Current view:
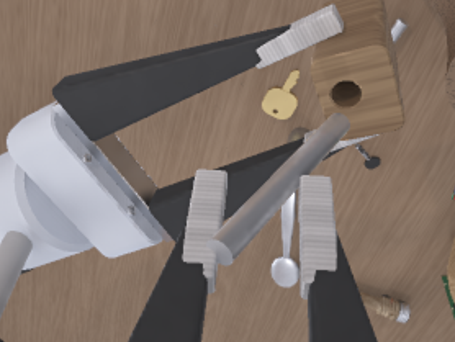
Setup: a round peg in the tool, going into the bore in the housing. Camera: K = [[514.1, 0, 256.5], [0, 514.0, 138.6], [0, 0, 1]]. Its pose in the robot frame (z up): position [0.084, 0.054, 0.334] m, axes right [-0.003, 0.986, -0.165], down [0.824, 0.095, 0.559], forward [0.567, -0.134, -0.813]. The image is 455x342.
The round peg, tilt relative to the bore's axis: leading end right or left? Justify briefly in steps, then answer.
Leading end at (339, 123)
50 mm back along its center line: (265, 202)
If it were straight, that would be at (333, 221)
The difference has a component of 69.6 px left
At about 3.63 px/mm, that's 69.6 / 3.63 = 19.2 mm
Its back end leans asin(19.2 / 50) = 23° that way, so its leading end points right
Final answer: right
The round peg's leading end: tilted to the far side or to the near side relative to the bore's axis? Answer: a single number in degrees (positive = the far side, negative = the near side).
2
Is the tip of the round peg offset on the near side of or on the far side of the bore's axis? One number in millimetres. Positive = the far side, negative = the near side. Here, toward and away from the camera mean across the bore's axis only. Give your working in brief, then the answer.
Leading end at (339, 123), bore at (346, 95)
Gap along the axis ≈ 9.6 mm
Pushed straight in, it lands at (340, 109)
Its miss has a component of 14.3 px to the far side
Scale that way ≈ 2.4 px/mm
Offset = 14.3 / 2.4 = 6.0 mm
Final answer: 6.0
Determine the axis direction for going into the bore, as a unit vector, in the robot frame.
[0.00, 0.00, -1.00]
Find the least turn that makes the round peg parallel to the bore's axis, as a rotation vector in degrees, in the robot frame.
[-23, 1, 0]
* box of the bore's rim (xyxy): [331, 81, 361, 108]
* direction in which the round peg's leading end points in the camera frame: [0.53, -0.47, 0.71]
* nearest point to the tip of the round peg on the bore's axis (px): (345, 108)
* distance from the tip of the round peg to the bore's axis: 6.3 mm
